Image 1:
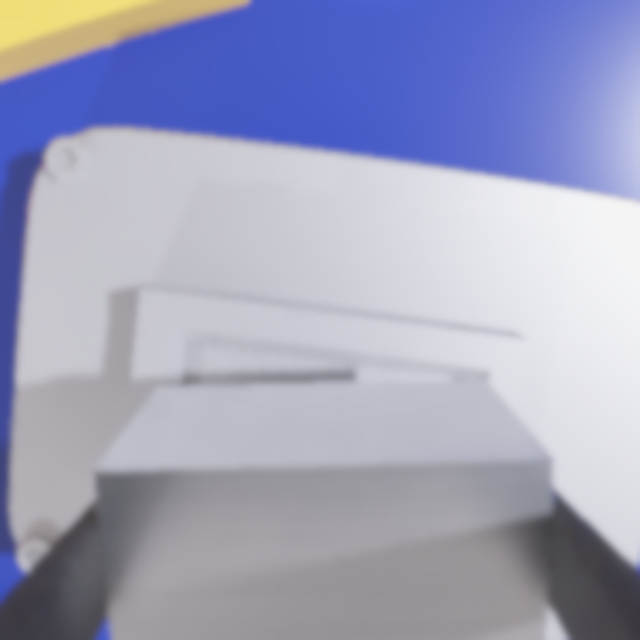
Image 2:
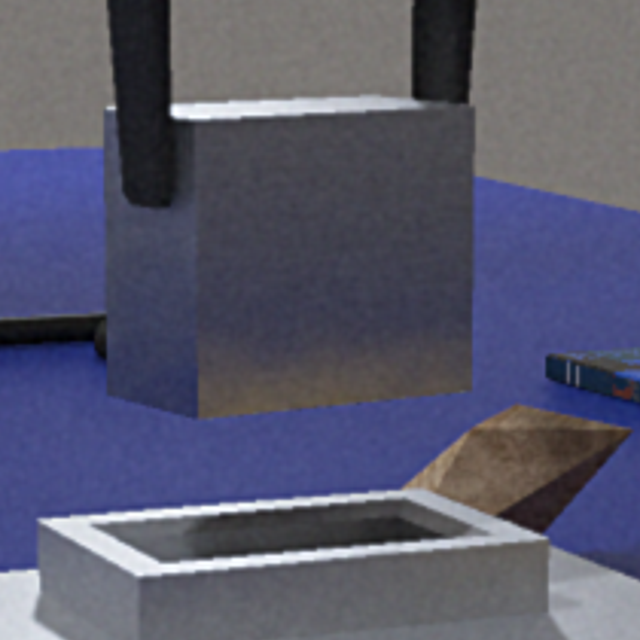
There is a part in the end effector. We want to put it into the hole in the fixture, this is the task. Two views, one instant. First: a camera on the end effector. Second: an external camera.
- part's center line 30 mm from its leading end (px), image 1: [326, 563]
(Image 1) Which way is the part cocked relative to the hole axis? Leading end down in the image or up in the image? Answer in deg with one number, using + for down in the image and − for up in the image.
0
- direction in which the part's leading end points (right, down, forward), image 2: [0.01, 0.98, 0.21]
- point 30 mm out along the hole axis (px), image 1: [319, 514]
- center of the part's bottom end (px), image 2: [289, 393]
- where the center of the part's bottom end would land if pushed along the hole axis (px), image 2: [289, 531]
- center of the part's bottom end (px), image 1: [324, 472]
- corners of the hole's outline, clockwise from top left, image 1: [183, 344], [475, 382], [448, 539], [167, 504]
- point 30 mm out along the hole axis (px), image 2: [288, 294]
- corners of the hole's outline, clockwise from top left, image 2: [105, 525], [396, 501], [475, 533], [171, 560]
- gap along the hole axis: 0.0176 m
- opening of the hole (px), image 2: [289, 529]
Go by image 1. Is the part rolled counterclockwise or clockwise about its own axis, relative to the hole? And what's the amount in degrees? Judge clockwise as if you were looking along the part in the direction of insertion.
counterclockwise, 9°
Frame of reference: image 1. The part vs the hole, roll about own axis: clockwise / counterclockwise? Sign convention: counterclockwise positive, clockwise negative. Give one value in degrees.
9
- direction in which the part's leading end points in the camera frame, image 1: [-0.01, -0.22, 0.98]
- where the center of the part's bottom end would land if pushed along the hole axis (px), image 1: [323, 436]
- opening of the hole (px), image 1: [319, 444]
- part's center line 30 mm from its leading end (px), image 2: [289, 153]
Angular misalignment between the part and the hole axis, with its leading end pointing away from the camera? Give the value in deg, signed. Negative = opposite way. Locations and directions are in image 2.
0
